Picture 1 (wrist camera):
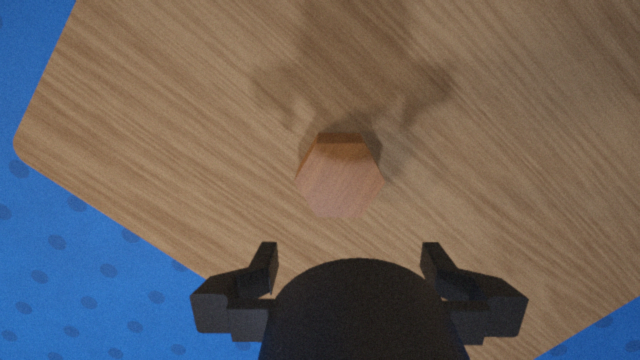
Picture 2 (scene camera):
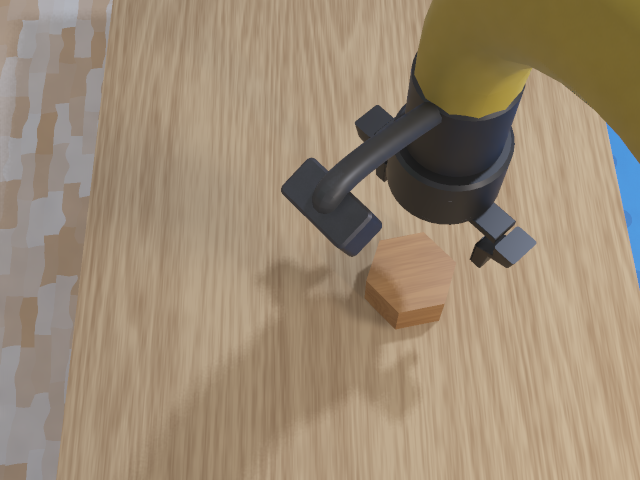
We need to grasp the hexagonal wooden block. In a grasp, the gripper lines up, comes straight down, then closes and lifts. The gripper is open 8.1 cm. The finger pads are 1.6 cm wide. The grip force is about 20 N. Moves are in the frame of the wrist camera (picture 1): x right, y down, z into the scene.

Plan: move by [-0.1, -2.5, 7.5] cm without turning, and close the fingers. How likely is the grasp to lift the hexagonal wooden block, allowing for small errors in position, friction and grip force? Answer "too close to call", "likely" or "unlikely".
too close to call

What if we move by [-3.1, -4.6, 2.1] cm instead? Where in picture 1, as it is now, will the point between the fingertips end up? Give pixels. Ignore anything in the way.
[297, 173]

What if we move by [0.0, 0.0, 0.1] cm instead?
[348, 253]

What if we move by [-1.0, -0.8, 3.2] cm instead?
[329, 229]

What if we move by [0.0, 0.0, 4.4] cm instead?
[342, 238]
